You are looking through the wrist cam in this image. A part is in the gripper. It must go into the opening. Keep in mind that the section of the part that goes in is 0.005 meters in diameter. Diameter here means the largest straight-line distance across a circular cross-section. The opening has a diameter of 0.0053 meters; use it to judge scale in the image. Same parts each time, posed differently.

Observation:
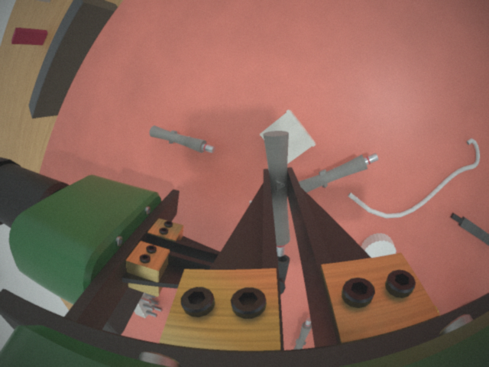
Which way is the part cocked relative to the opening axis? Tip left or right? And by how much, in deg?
8 deg right
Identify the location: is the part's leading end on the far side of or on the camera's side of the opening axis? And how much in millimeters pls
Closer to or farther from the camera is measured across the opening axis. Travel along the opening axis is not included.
3 mm to the camera's side
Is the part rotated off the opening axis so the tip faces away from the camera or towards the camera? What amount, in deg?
7 deg away
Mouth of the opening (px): (282, 258)
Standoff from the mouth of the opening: 5 mm

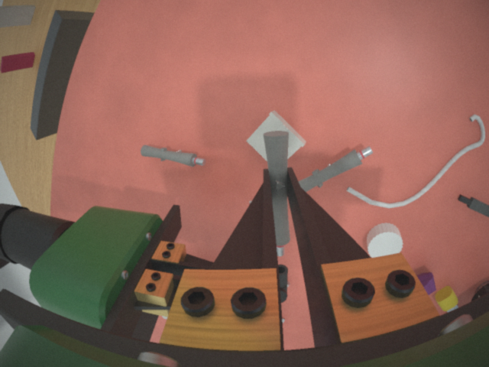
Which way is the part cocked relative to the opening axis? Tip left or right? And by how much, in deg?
0 deg
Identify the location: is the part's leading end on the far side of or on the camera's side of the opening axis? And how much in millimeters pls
0 mm
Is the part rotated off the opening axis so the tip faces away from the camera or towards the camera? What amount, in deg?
0 deg
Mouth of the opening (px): (280, 269)
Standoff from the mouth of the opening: 12 mm

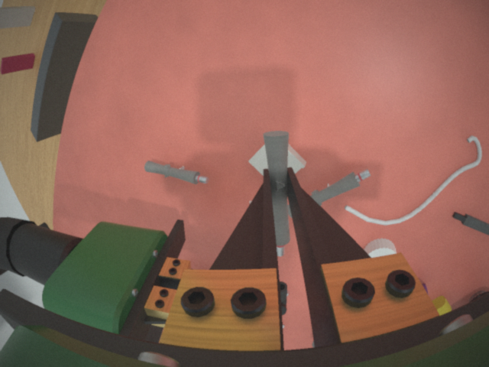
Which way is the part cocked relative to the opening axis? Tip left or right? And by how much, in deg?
0 deg
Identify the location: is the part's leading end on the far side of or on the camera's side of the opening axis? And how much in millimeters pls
0 mm
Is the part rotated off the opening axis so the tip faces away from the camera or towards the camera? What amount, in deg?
0 deg
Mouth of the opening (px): (280, 286)
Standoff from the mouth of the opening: 26 mm

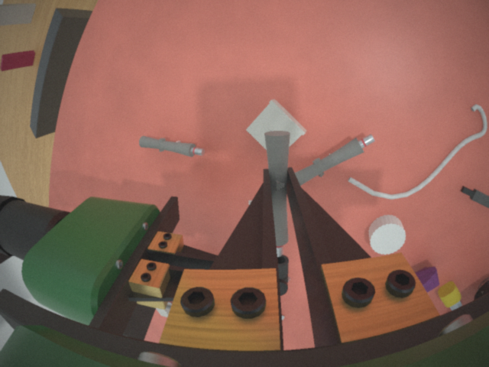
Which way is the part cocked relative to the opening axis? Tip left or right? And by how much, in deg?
1 deg left
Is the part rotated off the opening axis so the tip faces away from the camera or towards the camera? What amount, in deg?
0 deg
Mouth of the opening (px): (280, 259)
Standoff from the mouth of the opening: 4 mm
